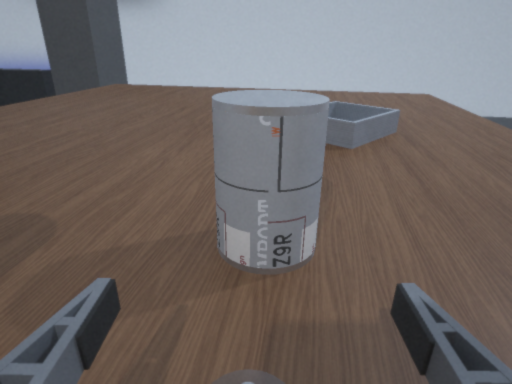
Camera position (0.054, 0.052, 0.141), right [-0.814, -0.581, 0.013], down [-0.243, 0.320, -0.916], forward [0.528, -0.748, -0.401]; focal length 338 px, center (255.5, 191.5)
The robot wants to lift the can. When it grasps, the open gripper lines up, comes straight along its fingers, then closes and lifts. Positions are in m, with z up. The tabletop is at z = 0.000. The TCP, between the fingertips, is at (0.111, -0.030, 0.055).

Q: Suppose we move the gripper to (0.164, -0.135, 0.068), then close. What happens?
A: It's held firmly, and lifts cleanly.
